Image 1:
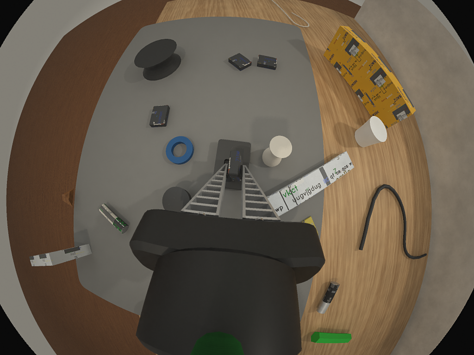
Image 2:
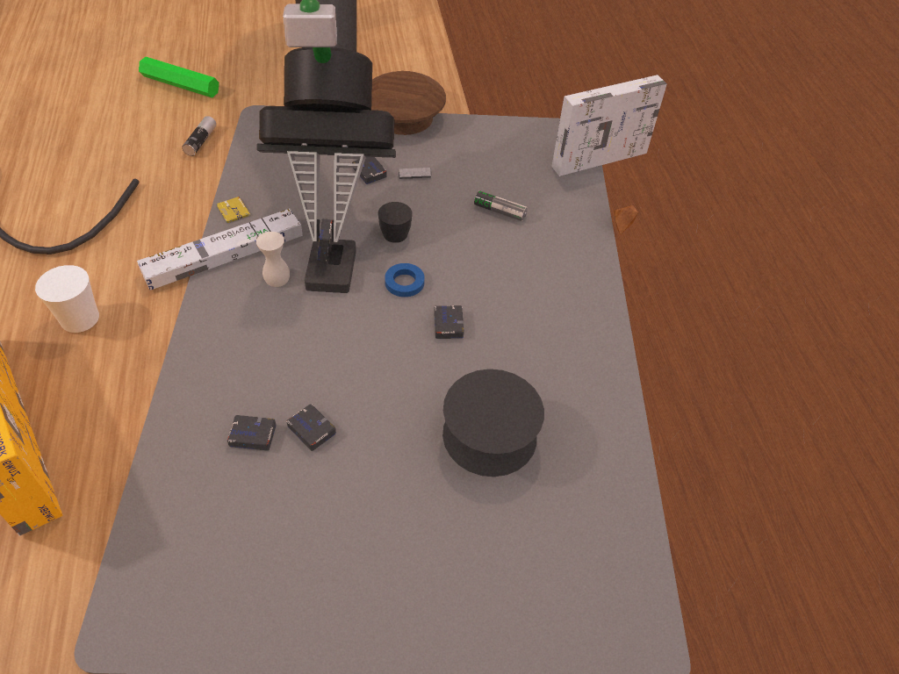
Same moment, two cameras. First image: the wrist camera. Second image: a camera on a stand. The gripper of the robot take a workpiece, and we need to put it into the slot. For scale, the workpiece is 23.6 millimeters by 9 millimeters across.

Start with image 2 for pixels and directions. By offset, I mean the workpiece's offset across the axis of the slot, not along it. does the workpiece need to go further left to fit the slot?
no

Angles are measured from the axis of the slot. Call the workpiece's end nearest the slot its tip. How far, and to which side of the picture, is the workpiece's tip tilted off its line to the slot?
9° to the left

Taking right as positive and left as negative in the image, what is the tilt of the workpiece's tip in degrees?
-9°

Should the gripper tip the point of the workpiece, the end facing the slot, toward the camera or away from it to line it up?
Toward the camera

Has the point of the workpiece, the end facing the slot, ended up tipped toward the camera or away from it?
Away from it

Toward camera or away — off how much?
2.4 mm away from the camera.

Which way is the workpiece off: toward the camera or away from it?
Away from the camera, 2.4 mm.

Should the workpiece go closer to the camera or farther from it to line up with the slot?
Closer
